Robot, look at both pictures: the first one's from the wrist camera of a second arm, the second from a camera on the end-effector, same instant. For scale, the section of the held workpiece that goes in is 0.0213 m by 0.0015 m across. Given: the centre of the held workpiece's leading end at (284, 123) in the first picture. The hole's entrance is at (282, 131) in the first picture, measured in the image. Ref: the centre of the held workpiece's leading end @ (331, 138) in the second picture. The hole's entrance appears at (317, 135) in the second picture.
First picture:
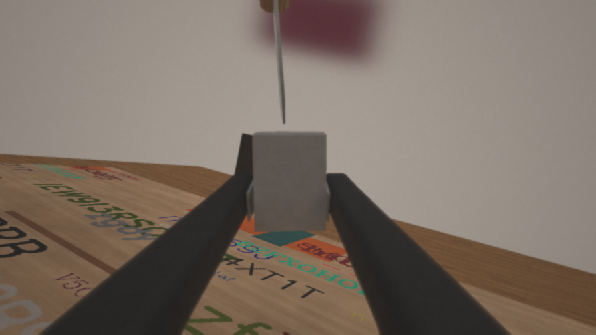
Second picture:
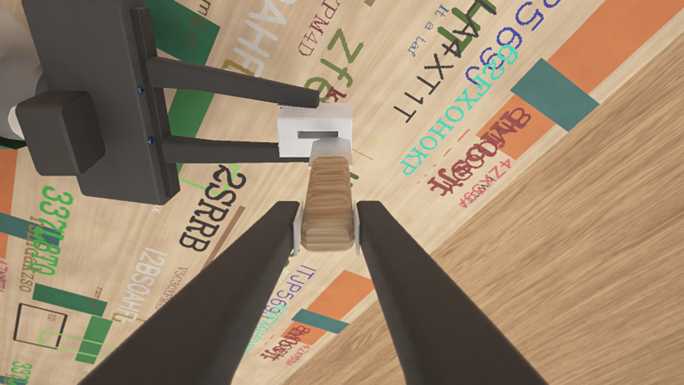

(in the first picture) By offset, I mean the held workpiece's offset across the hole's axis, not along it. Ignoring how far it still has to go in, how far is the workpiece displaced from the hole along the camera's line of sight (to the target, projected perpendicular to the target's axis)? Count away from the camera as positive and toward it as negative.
+8.5 mm
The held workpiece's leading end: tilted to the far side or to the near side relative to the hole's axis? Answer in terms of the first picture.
near side
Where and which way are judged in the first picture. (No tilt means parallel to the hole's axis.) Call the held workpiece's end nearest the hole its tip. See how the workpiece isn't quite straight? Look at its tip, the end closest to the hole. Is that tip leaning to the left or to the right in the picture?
Right
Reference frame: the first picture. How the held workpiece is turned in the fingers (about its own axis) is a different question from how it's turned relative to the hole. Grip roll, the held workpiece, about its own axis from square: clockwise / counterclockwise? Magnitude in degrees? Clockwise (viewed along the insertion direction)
2° counterclockwise
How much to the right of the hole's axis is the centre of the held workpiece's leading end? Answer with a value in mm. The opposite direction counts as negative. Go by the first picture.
0.6
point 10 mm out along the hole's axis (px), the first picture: (282, 106)
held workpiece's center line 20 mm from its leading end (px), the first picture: (280, 76)
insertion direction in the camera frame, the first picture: [0.01, 0.99, 0.12]
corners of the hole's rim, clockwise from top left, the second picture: (297, 131), (338, 131), (338, 138), (297, 138)
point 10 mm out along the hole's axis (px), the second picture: (316, 141)
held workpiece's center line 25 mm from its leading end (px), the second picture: (331, 151)
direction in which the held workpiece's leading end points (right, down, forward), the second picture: [-0.01, -0.41, 0.91]
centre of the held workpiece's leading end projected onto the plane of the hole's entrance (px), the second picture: (331, 136)
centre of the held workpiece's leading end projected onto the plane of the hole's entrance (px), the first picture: (284, 131)
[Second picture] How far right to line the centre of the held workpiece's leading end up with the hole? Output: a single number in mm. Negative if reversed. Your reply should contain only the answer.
-8.5
